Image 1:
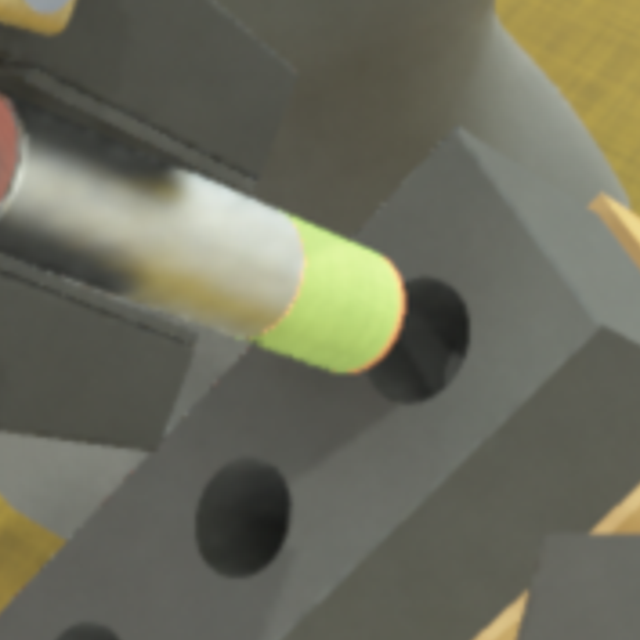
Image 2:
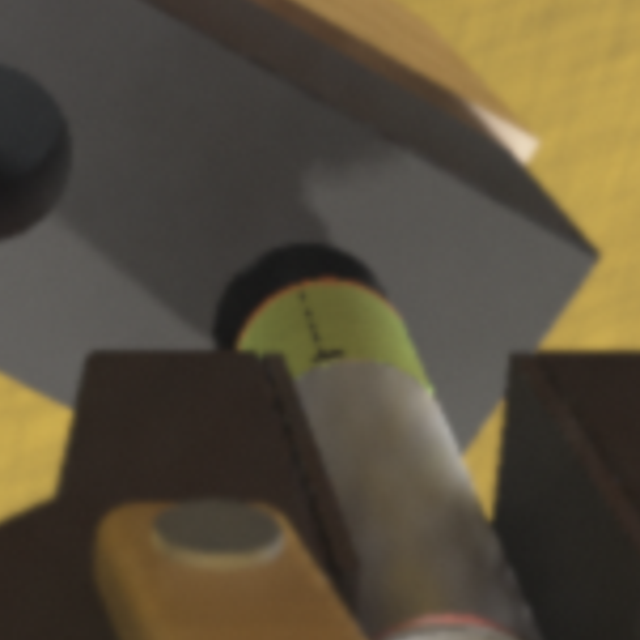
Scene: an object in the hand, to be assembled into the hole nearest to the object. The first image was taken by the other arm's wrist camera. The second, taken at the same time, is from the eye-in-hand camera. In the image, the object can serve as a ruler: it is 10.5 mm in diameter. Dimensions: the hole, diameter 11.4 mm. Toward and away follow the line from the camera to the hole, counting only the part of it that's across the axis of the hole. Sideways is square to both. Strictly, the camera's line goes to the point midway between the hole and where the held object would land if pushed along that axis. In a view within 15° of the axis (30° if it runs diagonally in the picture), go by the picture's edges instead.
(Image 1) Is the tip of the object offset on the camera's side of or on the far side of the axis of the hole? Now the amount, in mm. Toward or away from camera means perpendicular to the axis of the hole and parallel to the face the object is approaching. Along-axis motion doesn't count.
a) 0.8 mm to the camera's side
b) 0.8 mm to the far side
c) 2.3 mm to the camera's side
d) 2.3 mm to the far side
b

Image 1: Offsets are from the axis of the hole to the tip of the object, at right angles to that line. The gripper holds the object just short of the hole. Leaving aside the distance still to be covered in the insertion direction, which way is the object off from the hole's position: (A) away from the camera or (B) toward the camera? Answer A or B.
A

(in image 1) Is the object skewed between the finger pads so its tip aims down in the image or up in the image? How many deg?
1.9 degrees up

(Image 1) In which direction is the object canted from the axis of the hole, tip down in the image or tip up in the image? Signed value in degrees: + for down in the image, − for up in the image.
-1.9

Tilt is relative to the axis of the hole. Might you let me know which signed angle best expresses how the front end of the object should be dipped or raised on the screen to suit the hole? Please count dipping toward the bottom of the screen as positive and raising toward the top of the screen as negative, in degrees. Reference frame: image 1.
+1.9°

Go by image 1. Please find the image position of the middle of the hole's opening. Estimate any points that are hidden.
[416, 340]

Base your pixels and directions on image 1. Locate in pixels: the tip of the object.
[355, 313]

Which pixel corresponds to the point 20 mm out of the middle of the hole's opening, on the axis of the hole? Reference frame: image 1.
[275, 277]

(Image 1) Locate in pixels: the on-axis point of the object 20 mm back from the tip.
[200, 252]

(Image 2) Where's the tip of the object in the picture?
[321, 361]

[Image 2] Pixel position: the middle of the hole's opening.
[301, 328]

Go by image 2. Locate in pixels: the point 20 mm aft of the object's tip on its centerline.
[365, 496]

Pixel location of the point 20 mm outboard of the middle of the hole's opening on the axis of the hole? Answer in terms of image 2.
[351, 451]

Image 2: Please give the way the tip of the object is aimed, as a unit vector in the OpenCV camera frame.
[0.03, -0.42, 0.91]

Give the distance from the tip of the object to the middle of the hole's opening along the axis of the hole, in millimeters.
8.1

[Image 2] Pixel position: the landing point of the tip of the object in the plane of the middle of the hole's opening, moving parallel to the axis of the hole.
[303, 316]

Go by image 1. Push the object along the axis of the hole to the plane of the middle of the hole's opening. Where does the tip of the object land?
[409, 337]

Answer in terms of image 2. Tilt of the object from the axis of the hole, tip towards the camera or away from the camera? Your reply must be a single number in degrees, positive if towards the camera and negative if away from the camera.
-0.9
